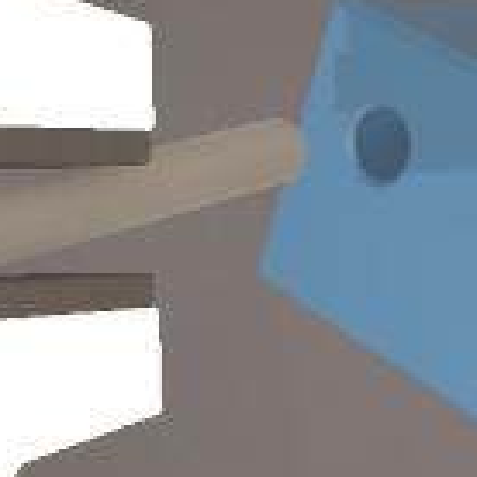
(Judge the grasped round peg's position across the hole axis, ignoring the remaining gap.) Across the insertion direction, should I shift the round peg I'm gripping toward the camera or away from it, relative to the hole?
I should shift it away from the camera.

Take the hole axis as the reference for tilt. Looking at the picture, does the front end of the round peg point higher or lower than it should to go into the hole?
higher

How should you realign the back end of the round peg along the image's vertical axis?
Tilt it up
